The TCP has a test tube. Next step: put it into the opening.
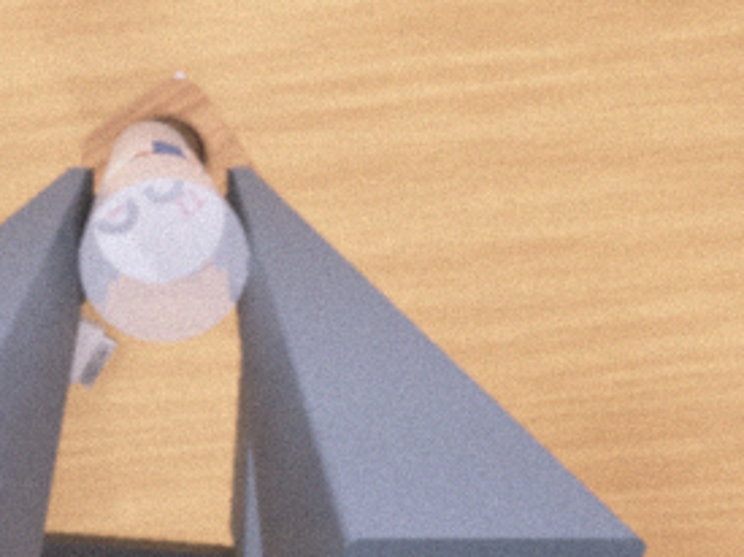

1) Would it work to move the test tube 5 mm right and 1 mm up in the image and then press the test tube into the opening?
Not yet. Tilt the test tube's back end 2° left and 5° up in the image, pivoting on its tip. Then make that move, and push it straight in.
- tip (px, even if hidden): (150, 160)
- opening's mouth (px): (167, 158)
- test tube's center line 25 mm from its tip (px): (151, 171)
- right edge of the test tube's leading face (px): (185, 159)
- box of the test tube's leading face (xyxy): [115, 125, 184, 194]
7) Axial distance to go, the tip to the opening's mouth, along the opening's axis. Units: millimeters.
Unclear from nearly end-on: probably 0 to 10 mm. A look from the side would settle it.
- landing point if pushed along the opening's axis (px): (150, 160)
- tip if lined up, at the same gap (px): (167, 158)
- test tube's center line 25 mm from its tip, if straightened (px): (148, 163)
